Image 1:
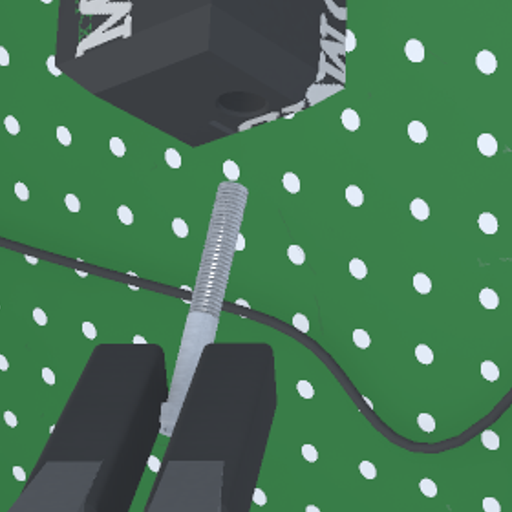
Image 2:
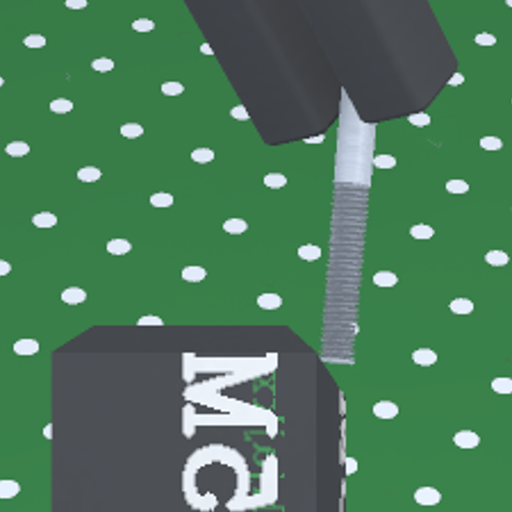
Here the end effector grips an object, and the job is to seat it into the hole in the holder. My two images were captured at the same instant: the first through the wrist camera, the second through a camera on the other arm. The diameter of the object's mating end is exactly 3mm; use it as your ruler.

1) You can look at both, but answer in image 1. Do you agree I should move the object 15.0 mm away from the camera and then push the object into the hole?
No. That move goes the wrong way. Tilt the object's tail end 10° right, pivoting on its tip. Shift the object 15.0 mm toward the camera. Then guide it straight in.

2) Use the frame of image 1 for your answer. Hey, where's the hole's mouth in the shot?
(242, 104)

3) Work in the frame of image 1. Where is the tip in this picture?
(233, 188)

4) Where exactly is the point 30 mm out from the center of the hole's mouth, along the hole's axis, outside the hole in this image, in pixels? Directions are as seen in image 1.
(229, 427)

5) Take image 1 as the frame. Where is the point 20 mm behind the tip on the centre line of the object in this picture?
(189, 377)

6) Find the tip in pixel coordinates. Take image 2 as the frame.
(336, 362)

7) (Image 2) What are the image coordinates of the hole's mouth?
(177, 350)

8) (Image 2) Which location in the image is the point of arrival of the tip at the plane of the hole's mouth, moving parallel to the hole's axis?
(336, 378)

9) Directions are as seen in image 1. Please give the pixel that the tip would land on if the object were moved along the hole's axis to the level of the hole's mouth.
(234, 176)

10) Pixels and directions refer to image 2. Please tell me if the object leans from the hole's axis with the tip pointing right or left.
left
